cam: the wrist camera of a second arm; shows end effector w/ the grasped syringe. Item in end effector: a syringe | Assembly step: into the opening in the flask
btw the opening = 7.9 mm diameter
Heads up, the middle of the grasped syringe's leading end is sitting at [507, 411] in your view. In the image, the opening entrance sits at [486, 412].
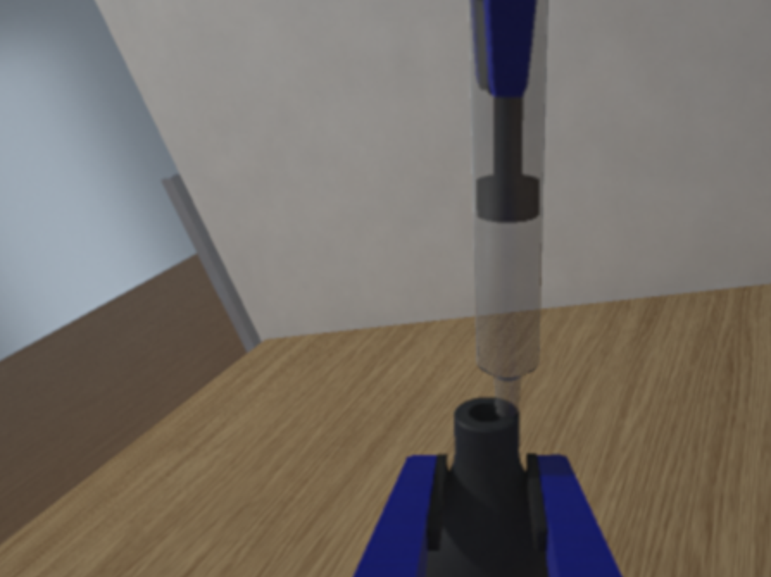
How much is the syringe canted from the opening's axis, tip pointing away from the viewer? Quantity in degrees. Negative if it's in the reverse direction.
2.0
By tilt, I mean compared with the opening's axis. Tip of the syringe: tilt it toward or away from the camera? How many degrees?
Toward, 2.0°
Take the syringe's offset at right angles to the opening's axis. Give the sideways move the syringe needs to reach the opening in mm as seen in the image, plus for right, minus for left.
-4.4 mm
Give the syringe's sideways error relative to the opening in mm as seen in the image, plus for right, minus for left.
+4.4 mm
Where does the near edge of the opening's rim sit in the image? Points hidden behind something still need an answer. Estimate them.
[486, 422]
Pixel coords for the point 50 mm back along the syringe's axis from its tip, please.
[508, 171]
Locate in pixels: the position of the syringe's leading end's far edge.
[507, 405]
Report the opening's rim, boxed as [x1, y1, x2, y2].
[468, 402, 505, 422]
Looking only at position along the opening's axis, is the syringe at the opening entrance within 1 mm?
Yes
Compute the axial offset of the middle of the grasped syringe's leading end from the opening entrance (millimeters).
0.2 mm
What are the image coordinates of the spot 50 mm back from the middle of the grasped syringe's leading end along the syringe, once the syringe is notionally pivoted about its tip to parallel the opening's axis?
[510, 169]
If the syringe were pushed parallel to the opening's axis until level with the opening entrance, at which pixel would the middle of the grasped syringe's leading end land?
[507, 412]
